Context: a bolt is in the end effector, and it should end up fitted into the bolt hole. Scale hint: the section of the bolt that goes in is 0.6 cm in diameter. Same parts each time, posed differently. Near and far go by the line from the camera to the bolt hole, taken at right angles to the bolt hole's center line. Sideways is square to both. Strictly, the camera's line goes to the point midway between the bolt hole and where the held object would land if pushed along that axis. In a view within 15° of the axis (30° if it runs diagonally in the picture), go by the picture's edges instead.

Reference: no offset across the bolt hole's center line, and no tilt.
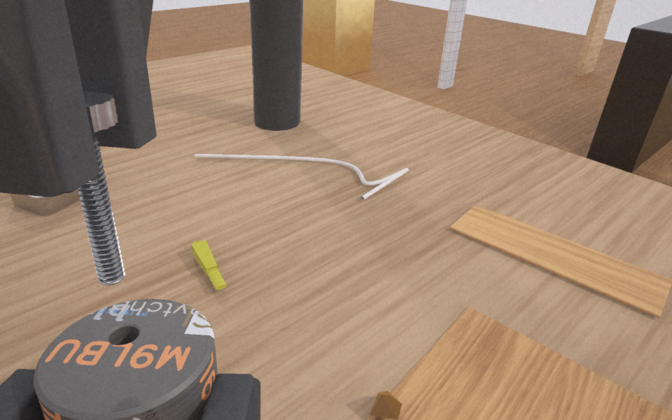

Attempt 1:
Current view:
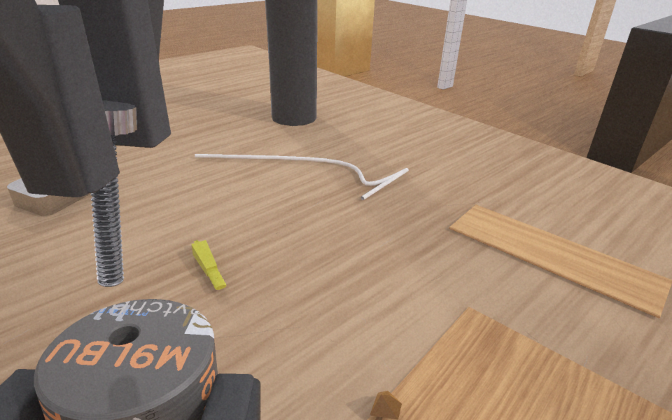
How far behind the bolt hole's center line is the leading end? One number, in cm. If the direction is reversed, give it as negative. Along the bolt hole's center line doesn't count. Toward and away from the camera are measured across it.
+0.29
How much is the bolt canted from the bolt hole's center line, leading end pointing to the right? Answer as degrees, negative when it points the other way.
-7
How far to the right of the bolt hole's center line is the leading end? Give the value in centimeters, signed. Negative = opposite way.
-0.04
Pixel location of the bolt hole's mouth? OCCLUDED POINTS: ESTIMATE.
(123, 334)

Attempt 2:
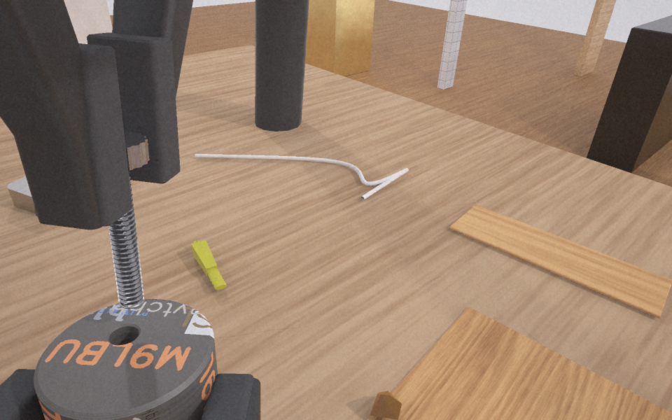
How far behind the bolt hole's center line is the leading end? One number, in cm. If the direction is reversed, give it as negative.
+0.23
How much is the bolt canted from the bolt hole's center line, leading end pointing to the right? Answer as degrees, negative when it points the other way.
-3
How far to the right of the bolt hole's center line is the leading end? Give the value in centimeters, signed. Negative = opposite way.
+0.32
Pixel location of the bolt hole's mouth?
(123, 334)
